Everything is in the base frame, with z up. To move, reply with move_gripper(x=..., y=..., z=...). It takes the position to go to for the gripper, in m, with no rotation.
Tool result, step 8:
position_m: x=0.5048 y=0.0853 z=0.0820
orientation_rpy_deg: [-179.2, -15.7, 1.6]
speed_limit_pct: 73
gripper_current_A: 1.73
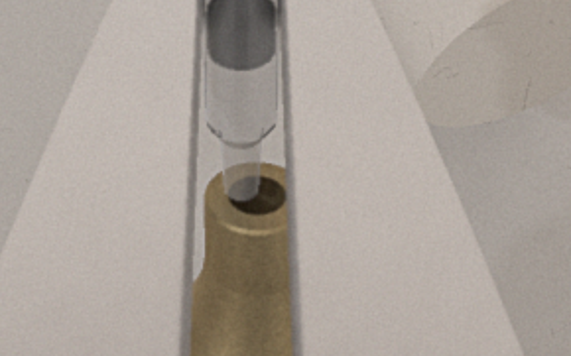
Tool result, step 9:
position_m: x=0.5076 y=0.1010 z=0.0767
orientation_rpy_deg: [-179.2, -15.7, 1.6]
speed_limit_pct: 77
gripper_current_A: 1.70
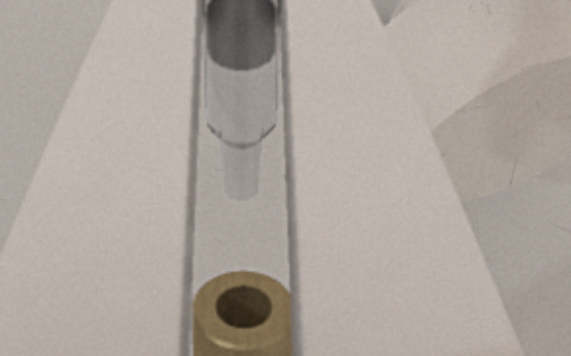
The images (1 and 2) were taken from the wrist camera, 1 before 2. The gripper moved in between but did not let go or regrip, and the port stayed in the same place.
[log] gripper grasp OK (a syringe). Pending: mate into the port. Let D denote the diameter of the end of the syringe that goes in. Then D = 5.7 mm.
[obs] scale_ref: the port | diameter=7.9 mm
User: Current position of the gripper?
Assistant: x=0.5076 y=0.1010 z=0.0767
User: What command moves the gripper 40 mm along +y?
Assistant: move_gripper(x=0.5076, y=0.1410, z=0.0767)
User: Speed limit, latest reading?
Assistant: 77%
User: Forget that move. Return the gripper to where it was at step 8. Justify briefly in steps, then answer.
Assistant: Now at x=0.5076 y=0.1010 z=0.0767
Move by x=-0.0028 y=-0.0157 z=0.0053
x: 0.5076 - 0.0028 = 0.5048
y: 0.1010 - 0.0157 = 0.0853
z: 0.0767 + 0.0053 = 0.0820
Final answer: move_gripper(x=0.5048, y=0.0853, z=0.0820)
